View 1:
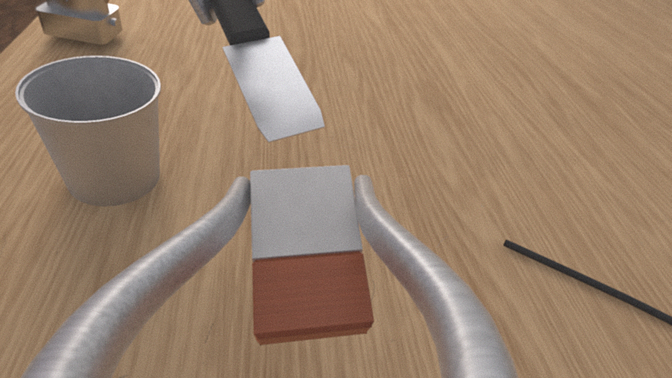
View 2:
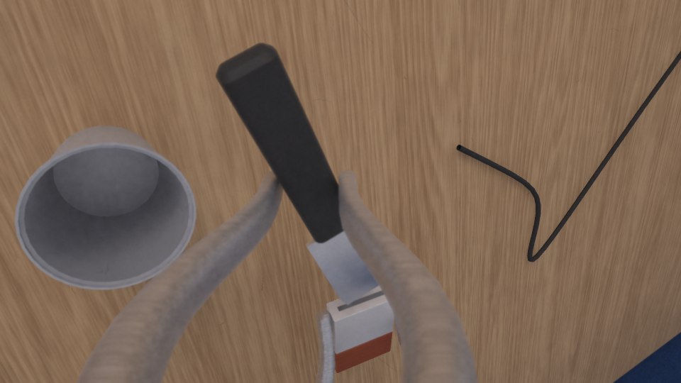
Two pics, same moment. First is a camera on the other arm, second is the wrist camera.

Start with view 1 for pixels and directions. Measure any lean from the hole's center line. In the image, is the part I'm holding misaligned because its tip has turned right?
Yes
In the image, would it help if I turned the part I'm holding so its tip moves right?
No
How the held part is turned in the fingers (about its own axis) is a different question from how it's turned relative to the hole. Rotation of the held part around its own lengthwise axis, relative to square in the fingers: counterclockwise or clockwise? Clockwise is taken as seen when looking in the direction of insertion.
Counterclockwise
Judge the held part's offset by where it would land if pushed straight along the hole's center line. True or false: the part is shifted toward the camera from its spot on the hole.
True
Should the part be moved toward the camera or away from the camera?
away from the camera
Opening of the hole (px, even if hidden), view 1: [300, 175]
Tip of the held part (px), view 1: [297, 134]
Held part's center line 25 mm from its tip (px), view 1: [274, 89]
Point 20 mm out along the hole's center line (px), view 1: [296, 133]
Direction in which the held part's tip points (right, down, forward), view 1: [0.41, 0.80, -0.45]
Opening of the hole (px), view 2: [361, 300]
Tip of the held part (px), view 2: [367, 292]
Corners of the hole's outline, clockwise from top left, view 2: [336, 307], [383, 289], [386, 293], [339, 311]
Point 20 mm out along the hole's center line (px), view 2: [362, 277]
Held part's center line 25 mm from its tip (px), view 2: [353, 266]
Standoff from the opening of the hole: 15.3 mm
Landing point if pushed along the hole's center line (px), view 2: [366, 309]
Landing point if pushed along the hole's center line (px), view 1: [300, 167]
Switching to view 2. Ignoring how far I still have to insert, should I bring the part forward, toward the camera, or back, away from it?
I should bring it back.
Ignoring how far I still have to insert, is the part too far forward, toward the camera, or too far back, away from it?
It's too far forward.
